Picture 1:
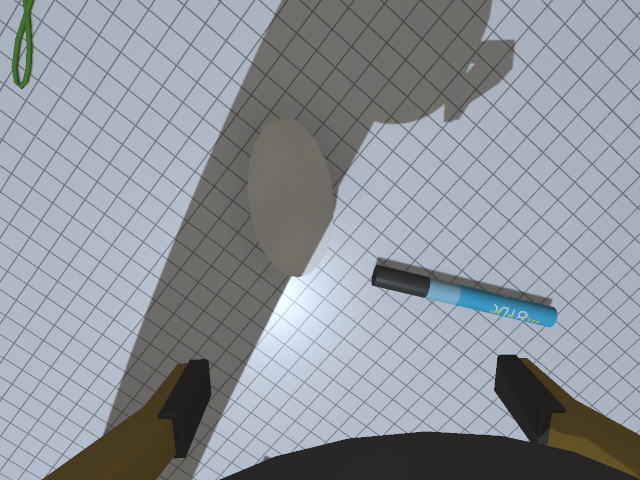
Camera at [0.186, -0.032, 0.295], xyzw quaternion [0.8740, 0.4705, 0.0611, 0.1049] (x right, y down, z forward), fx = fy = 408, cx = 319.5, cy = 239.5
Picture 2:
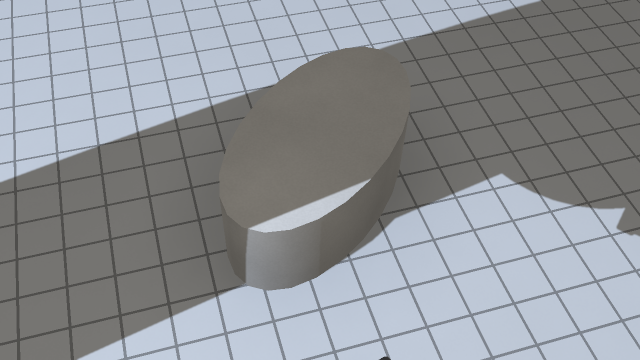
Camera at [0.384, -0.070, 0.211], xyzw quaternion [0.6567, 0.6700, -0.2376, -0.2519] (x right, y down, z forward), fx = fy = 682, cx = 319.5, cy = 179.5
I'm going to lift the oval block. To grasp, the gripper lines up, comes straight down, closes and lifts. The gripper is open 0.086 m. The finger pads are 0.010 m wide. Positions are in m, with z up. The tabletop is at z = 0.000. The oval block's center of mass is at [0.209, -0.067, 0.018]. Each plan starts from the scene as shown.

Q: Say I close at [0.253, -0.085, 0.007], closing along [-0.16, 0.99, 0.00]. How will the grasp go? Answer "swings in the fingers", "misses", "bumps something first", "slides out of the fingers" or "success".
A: slides out of the fingers

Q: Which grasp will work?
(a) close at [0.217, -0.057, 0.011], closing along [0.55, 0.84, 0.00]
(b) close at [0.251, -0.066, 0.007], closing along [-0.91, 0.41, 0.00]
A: (a)

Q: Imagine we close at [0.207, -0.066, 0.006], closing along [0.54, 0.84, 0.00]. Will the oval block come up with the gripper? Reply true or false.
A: true

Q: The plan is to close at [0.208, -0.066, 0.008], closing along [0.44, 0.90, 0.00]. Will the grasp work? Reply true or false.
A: true

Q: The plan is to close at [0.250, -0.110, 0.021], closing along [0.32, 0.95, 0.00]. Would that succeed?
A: No

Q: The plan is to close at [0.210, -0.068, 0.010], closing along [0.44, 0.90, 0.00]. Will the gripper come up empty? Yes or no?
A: No

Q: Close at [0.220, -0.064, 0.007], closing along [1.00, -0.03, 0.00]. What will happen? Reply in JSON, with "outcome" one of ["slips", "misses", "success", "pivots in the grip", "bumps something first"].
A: {"outcome": "bumps something first"}

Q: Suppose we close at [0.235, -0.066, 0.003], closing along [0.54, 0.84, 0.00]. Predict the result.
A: It's held firmly, and lifts cleanly.

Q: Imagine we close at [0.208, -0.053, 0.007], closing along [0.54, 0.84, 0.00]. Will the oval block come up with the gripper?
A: Yes.
